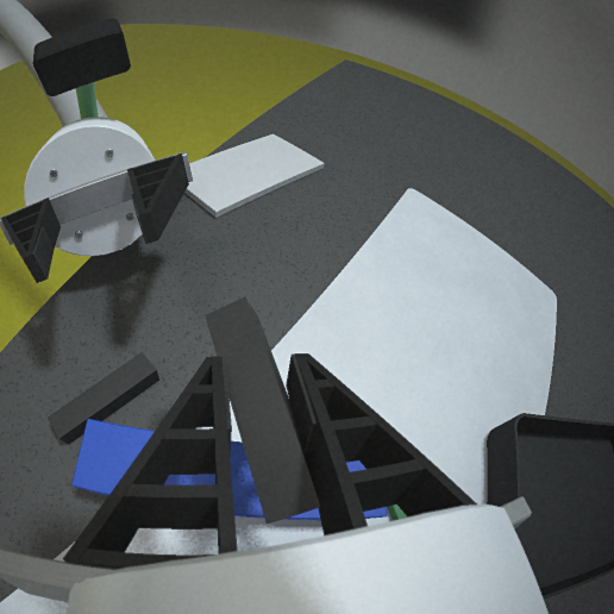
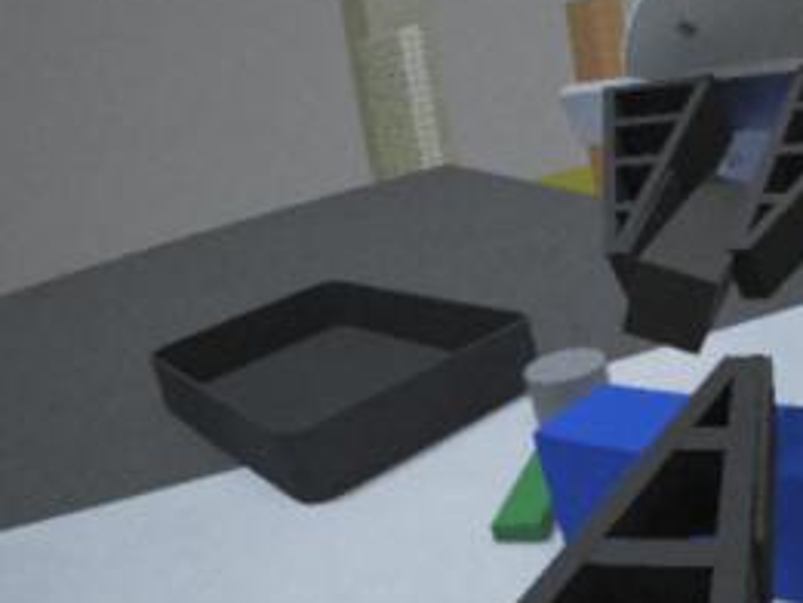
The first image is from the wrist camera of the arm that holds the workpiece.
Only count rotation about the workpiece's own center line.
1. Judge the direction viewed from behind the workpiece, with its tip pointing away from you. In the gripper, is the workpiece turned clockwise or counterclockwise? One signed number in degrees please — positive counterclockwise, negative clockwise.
24

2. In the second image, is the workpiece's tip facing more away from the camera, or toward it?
toward

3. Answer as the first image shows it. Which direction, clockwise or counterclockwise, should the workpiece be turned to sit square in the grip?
clockwise

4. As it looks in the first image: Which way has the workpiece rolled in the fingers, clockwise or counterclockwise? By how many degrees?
24° counterclockwise
